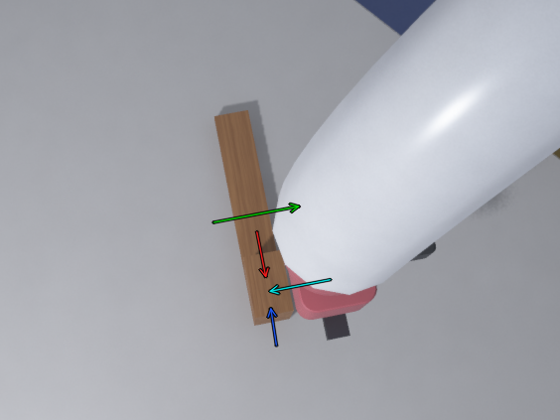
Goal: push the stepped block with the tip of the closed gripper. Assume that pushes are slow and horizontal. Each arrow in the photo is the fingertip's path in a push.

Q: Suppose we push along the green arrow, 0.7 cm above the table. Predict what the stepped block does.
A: It slides, and turns clockwise by about 45° (seen from above).

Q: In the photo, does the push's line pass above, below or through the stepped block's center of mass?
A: Above it

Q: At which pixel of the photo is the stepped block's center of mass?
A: (259, 254)

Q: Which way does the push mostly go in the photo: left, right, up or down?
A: right

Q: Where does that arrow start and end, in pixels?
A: From (213, 222) to (298, 206)
